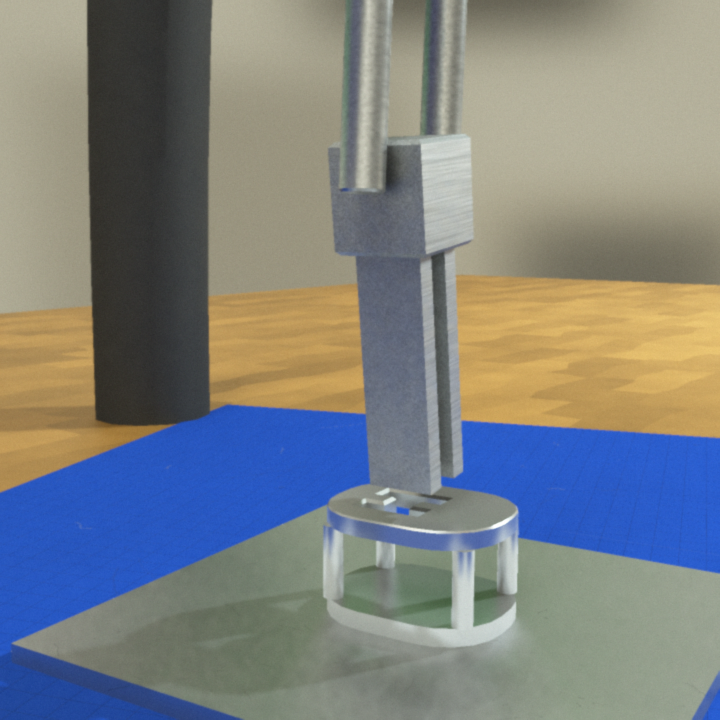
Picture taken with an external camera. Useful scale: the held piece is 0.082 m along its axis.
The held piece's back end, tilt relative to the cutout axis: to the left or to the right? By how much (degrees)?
Left, 3.4°

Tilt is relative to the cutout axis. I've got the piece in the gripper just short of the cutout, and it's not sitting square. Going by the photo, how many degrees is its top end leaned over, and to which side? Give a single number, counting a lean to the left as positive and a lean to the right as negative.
3.4°

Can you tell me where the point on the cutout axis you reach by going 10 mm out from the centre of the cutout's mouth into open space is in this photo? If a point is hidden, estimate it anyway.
x=403, y=462

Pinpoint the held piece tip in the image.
x=417, y=477

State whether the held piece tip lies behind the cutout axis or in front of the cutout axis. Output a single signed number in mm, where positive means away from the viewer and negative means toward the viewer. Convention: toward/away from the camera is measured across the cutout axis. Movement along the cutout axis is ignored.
-2.0

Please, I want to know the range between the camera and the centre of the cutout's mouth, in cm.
25.1 cm

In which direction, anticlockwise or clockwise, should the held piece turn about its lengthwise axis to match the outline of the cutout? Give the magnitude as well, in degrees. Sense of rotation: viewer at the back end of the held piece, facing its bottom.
Anticlockwise, 0.7°

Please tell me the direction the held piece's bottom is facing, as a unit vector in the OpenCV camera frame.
[0.06, 0.97, 0.25]

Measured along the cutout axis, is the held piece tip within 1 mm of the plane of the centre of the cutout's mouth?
No

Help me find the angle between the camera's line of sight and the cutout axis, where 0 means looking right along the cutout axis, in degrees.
73.8°

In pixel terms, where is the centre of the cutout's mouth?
x=402, y=501

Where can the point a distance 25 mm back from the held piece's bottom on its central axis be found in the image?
x=412, y=380

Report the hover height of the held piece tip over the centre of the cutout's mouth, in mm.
6.6 mm

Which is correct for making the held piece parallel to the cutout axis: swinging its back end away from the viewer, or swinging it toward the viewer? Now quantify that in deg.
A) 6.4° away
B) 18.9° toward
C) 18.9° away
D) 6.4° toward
A
